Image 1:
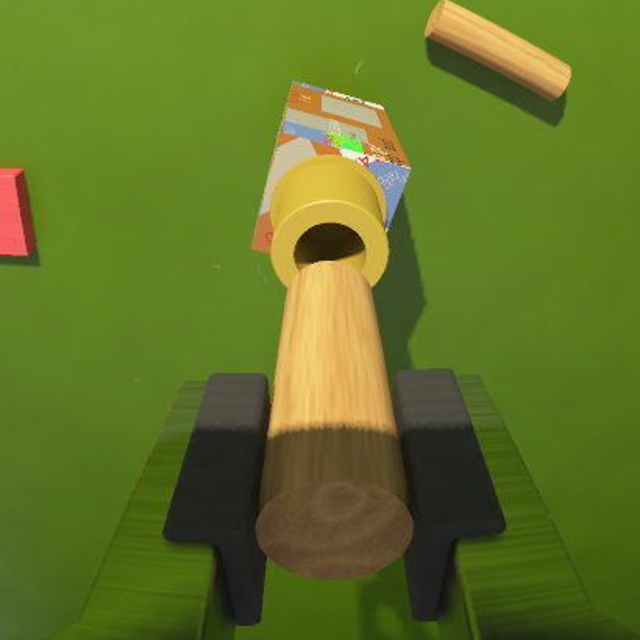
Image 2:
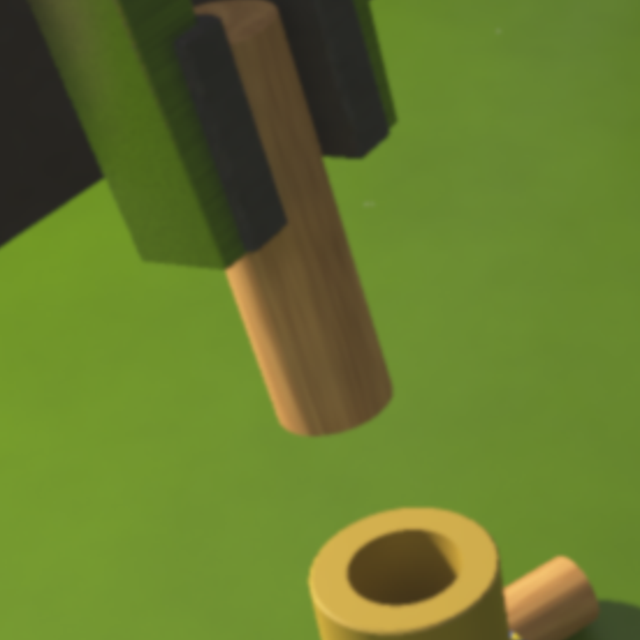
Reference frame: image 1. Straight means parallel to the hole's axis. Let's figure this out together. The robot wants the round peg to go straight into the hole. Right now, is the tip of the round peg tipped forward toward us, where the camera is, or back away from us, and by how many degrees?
Back away from us, 8 degrees.
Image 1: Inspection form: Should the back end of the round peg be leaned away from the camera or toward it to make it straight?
The back end should be leaned 8° away from the camera.
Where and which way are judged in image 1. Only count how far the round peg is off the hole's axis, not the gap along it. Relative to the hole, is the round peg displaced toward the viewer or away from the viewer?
Toward the viewer
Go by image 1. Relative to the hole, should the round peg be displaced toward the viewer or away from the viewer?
Away from the viewer
